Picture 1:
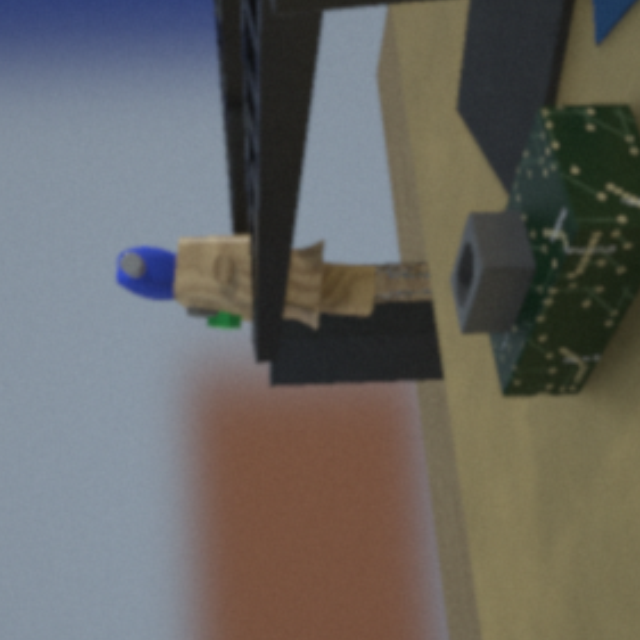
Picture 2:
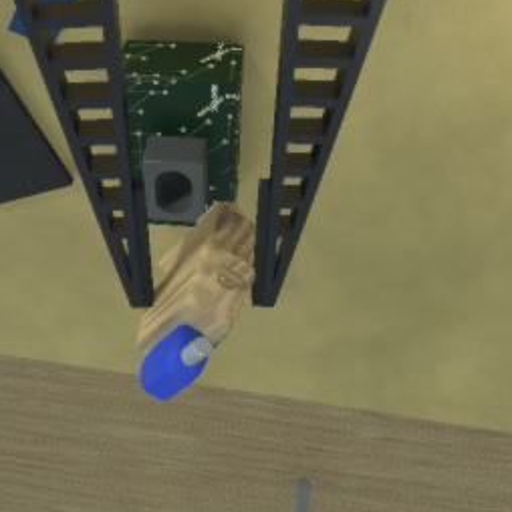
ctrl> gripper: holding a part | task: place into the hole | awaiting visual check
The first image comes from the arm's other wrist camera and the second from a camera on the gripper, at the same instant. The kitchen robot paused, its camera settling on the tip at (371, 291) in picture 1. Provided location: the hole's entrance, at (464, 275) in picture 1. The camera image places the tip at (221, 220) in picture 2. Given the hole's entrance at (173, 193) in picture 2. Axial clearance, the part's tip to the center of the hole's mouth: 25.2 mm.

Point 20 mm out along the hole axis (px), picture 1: (379, 278)
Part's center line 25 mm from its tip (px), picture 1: (252, 282)
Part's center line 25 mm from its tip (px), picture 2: (196, 292)
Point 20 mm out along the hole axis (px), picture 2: (164, 241)
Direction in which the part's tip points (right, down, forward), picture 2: [0.24, -0.83, 0.50]
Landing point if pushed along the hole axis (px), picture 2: (229, 157)
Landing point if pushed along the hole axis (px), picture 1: (492, 287)

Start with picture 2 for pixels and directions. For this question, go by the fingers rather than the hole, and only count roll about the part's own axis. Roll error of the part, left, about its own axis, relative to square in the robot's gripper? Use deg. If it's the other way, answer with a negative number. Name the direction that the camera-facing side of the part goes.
-32

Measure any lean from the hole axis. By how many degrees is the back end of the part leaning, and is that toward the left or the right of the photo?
8°, toward the left.

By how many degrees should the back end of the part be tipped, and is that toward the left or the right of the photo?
8°, toward the right.

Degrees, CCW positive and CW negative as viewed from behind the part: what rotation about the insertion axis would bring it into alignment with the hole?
32°

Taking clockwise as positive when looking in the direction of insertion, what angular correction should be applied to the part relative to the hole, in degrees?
-32°

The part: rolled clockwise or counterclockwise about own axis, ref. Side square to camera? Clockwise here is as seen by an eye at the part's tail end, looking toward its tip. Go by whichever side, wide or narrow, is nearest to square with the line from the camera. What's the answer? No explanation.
Clockwise

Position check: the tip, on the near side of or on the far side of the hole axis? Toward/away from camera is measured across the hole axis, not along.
Near side

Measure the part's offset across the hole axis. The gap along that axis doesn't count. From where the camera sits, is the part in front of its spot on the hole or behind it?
in front
